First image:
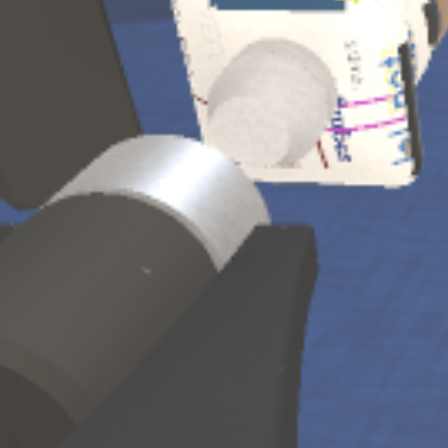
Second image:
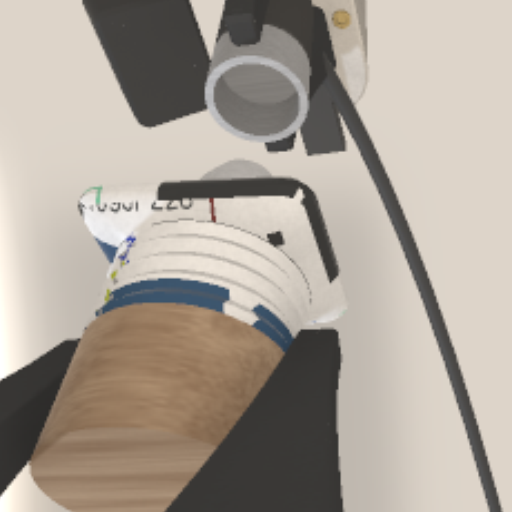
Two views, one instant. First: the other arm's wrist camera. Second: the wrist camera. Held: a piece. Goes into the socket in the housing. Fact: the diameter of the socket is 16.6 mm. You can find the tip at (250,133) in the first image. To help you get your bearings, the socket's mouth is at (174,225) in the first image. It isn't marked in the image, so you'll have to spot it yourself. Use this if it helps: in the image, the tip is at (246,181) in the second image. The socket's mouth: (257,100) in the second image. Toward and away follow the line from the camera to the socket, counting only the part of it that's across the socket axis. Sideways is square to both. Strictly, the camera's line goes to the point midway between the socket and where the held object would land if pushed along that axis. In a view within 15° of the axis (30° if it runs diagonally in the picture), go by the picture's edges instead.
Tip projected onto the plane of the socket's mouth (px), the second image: (258,95)
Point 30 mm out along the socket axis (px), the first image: (262,124)
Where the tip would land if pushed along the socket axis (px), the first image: (163,231)
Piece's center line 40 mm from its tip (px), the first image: (345,7)
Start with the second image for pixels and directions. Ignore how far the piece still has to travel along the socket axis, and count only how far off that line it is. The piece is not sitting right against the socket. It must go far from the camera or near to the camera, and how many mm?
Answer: Far from the camera, by 1.4 mm.
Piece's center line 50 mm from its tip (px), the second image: (172,426)
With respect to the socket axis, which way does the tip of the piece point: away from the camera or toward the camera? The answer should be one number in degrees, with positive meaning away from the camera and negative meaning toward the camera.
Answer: -6.6
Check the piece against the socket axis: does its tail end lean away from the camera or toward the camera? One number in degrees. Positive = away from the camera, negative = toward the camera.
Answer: 6.6
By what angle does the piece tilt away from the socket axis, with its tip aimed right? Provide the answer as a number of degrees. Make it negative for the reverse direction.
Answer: 5.5
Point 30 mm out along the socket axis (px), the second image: (243,192)
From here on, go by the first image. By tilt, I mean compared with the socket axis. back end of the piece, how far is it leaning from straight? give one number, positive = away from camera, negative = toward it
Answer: -8.3°
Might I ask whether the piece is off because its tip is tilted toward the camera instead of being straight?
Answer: No
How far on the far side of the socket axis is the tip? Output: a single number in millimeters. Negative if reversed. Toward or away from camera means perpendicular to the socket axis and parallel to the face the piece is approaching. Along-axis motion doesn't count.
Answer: 1.3
